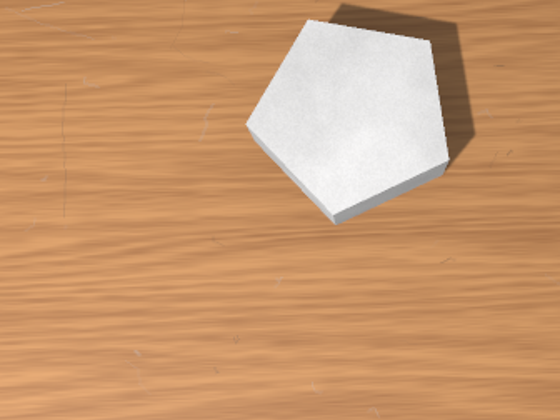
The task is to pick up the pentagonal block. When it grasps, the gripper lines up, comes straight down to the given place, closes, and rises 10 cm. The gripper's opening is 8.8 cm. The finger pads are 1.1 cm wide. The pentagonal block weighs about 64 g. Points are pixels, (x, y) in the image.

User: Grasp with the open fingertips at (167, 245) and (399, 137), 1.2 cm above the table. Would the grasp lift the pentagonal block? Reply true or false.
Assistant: false
